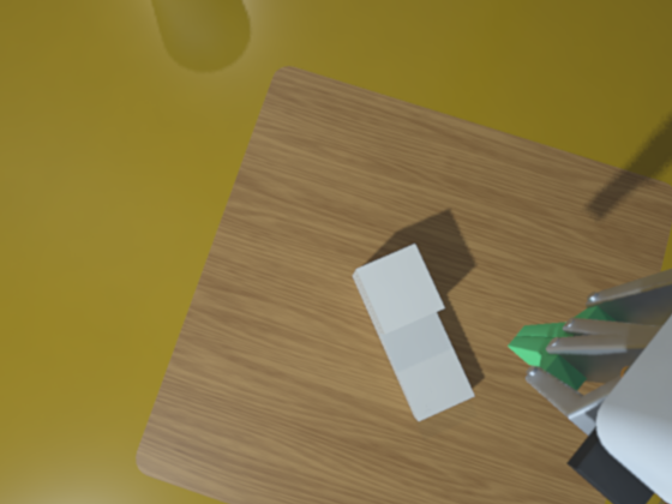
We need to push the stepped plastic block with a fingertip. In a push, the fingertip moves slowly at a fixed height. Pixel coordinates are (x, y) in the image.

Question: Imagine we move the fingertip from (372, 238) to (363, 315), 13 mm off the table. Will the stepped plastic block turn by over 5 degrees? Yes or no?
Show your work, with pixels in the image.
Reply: In the image, it goes mostly down.
The center of mass is at (405, 316).
The push's line passes left of the center of mass.
Pushing down, left of the center of mass, turns it counterclockwise.
Answer: Yes
